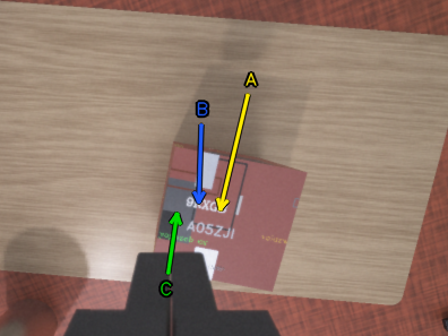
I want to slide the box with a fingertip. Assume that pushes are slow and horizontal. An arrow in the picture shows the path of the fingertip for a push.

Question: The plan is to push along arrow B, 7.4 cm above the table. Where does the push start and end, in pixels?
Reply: From (201, 125) to (198, 201)

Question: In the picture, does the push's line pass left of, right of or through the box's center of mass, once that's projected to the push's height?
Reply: Left of it

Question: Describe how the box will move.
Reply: It slides, and turns counterclockwise by about 20° (seen from above).
